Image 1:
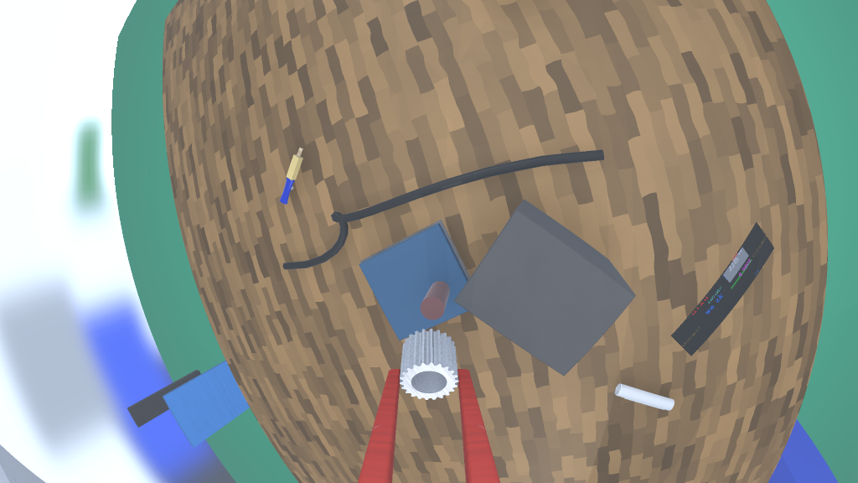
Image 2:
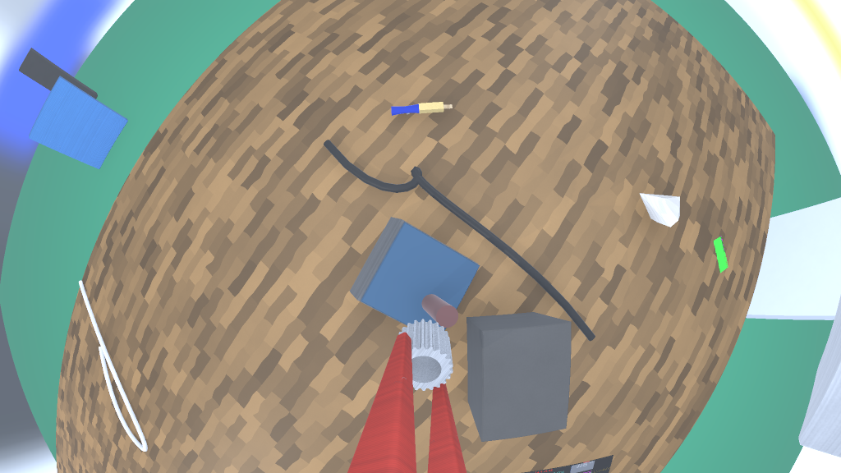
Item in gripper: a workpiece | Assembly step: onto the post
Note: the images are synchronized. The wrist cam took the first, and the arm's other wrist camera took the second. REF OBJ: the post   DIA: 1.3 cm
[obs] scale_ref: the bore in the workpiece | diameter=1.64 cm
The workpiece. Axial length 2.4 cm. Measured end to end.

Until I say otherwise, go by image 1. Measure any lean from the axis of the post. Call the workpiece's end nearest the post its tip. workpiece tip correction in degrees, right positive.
13

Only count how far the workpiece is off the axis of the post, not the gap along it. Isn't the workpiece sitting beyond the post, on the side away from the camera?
Yes

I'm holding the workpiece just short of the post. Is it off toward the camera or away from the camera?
It's off away from the camera.

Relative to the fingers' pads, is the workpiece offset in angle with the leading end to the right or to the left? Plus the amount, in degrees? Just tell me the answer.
0 degrees

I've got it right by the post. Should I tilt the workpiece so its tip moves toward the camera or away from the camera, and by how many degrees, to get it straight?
Tip away from the camera, 16°

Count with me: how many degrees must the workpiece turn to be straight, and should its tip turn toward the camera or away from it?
16 degrees, away from the camera.
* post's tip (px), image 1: [432, 308]
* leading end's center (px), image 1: [429, 348]
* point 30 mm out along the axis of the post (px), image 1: [423, 328]
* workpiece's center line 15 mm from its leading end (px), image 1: [429, 369]
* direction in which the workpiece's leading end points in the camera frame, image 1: [0.00, -0.40, 0.92]
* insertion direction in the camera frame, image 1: [0.13, -0.09, 0.99]
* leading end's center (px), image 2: [423, 341]
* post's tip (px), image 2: [447, 316]
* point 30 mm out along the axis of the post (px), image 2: [465, 330]
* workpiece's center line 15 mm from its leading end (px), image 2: [423, 358]
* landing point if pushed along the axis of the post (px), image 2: [419, 335]
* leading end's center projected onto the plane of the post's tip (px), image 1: [431, 340]

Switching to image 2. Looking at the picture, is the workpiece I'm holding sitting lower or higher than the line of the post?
lower

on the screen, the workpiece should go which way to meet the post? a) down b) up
b
